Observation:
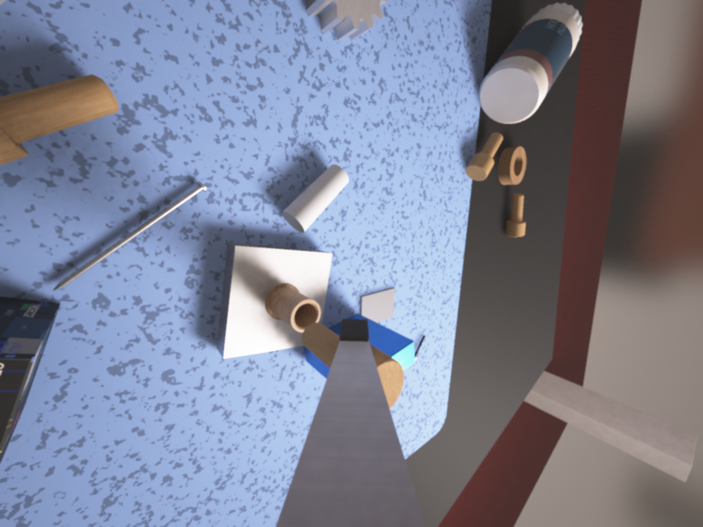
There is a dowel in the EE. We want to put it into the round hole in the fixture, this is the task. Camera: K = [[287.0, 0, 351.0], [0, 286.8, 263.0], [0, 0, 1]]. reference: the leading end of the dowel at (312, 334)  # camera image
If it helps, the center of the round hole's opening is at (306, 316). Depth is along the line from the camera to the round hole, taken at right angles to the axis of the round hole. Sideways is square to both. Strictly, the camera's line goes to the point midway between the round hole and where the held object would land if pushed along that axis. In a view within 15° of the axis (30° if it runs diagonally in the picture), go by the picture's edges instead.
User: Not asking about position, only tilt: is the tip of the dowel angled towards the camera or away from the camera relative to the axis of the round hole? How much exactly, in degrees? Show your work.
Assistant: Tip at (312, 334)
10 mm back along its center line: (323, 342)
If it were straight, that would be at (324, 342)
The difference has a component of 0.8 px towards the camera
At about 1.75 px/mm, that's 0.8 / 1.75 = 0.5 mm
Its rear end leans asin(0.5 / 10) = 3° that way, so its tip points away from the camera
Final answer: away, 3°
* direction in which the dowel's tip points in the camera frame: [-0.59, -0.18, 0.79]
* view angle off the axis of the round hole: 37°
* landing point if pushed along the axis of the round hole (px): (299, 325)
